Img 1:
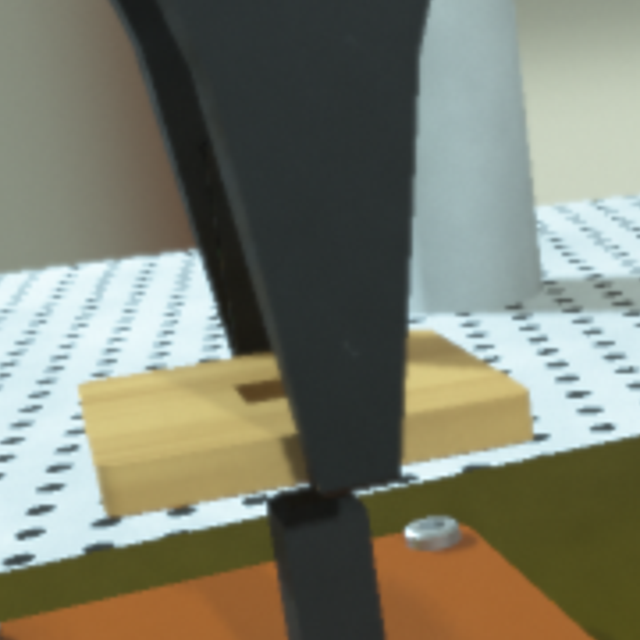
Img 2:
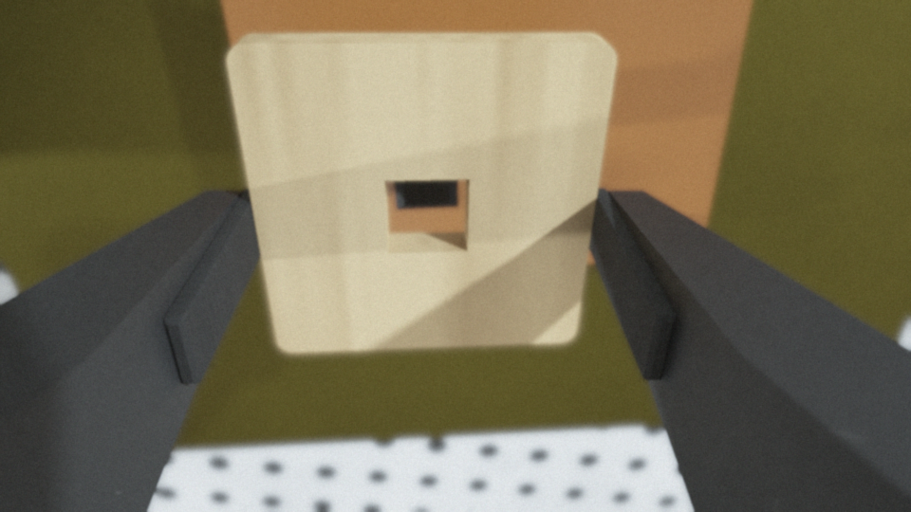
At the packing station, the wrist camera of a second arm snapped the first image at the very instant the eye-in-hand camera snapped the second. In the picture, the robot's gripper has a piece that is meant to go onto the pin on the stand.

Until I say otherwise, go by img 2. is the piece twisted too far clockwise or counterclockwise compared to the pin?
clockwise
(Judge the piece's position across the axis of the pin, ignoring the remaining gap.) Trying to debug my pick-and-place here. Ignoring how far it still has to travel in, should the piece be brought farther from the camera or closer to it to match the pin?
Farther
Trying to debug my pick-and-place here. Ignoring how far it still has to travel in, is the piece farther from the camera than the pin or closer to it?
Closer
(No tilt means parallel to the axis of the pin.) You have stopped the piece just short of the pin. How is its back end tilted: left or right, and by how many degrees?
Right, 2°
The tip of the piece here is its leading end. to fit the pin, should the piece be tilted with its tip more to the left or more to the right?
right
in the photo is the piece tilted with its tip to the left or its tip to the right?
left
